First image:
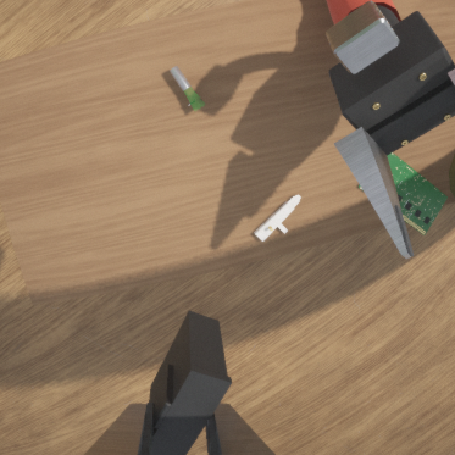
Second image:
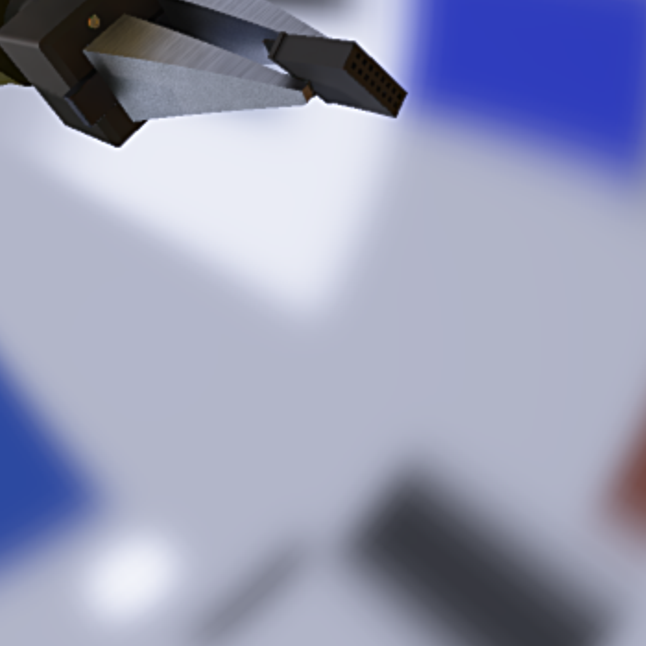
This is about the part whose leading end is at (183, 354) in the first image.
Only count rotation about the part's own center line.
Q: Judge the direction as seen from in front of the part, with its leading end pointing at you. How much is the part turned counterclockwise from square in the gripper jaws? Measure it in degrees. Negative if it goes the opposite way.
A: 23
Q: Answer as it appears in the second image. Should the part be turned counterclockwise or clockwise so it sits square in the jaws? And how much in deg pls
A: clockwise, 23°
